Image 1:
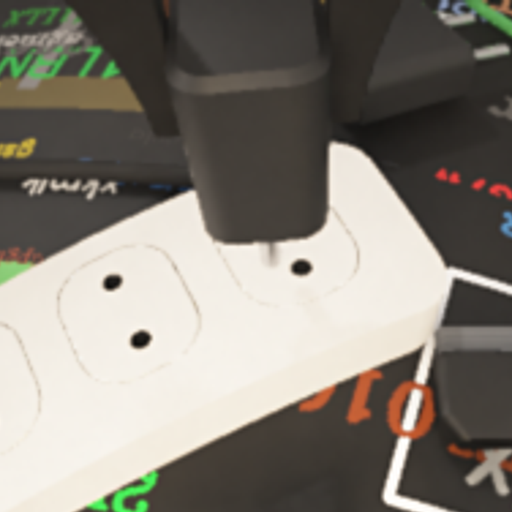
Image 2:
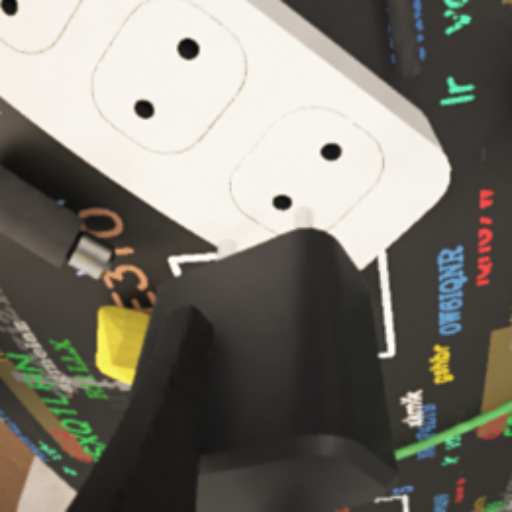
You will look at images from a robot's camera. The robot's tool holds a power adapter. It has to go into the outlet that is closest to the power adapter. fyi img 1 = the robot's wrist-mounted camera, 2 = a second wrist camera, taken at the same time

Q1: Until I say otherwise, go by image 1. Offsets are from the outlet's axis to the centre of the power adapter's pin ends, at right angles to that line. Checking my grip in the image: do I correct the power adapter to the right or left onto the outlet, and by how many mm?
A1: Right, 3.0 mm
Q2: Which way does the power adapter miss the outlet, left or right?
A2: left
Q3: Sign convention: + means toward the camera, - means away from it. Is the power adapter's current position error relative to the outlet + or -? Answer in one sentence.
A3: The error is +.
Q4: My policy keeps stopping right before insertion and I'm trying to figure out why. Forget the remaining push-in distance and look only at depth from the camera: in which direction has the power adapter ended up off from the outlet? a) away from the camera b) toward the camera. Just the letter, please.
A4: b
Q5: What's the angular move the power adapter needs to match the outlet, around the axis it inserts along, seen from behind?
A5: 22 degrees counterclockwise
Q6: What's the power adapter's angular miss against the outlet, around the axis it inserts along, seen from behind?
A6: 22 degrees clockwise
